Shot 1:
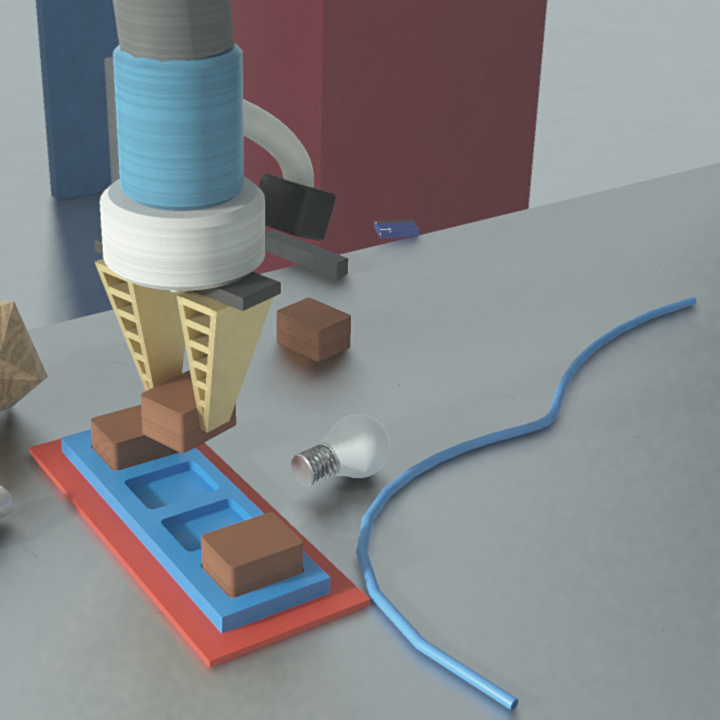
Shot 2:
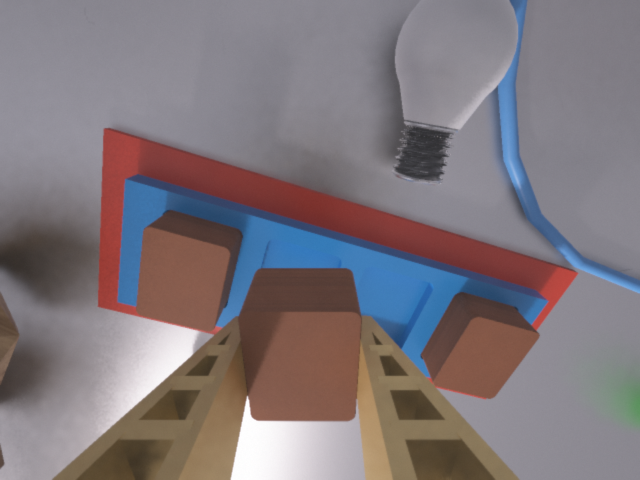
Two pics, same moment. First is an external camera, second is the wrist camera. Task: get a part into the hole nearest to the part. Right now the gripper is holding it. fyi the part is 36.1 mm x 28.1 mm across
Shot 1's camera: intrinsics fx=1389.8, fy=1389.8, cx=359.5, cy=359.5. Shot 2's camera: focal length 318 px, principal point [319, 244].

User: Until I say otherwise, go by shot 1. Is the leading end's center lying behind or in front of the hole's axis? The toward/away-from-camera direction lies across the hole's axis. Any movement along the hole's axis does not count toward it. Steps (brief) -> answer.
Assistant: Shot 1: leading end at [189, 428], hole at [171, 484]
Shot 2: leading end at [305, 319], hole at [293, 288]
Let g be the gap along the axis, d the offset away from shot 1's camera, and s the offset to the right in shot 1
s ≈ 9.4 mm
In shot 1 it looks 25.3 mm out along the axis: 0.84 g + 0.54 d = 25.3
In shot 2 it looks 4.7 mm across the axis (right is positive): -0.82 d + 0.57 s = 4.7
Solving: g = 29.6 mm, d = 0.8 mm
So: behind
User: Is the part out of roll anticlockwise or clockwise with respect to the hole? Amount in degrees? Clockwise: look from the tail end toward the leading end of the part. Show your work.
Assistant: Across its leading end, its midline runs from [161, 443] to [217, 414]
Matched to the hole, that would run from [154, 439] to [224, 418]
So it's rolled about 17° anticlockwise
So: 17 degrees anticlockwise
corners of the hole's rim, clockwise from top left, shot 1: [122, 481], [192, 459], [221, 487], [149, 510]
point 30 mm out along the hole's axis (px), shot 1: [169, 429]
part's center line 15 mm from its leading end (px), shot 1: [188, 400]
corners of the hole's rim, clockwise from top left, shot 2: [268, 237], [344, 258], [315, 333], [247, 316]
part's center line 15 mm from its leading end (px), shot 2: [302, 355]
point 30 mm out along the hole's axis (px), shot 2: [286, 339]
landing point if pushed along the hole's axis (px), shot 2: [308, 272]
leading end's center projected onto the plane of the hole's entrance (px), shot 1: [191, 482]
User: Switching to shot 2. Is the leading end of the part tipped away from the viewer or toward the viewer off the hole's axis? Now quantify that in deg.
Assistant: 0 degrees
